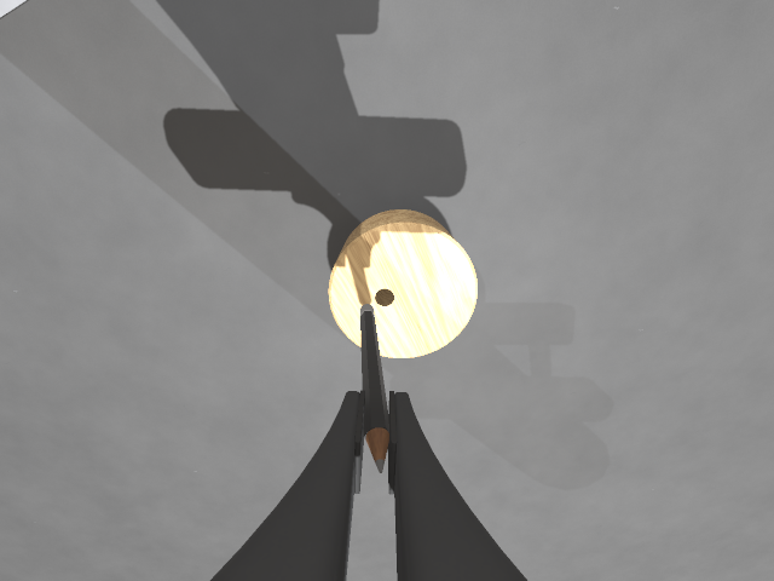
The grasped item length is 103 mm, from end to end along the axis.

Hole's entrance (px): (384, 297)
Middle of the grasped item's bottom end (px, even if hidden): (366, 309)
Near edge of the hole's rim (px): (385, 288)
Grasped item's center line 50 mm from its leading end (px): (370, 356)
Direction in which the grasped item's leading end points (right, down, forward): [-0.10, -0.32, 0.94]
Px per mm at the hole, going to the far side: 1.6
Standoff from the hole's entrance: 7.2 mm
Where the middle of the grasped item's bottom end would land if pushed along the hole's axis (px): (367, 304)
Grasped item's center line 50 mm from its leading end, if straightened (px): (360, 365)
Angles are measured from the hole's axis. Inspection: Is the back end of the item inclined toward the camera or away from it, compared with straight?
The back end is inclined 5° toward the camera.
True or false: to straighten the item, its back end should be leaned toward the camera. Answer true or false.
false
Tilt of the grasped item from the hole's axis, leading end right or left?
Left
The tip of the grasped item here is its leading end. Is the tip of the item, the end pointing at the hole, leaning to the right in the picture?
No
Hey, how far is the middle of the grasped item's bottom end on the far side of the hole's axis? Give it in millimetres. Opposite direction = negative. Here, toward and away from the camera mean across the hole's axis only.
+4.8
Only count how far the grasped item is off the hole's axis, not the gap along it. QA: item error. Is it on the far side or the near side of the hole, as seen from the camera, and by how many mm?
Far side, 4.8 mm
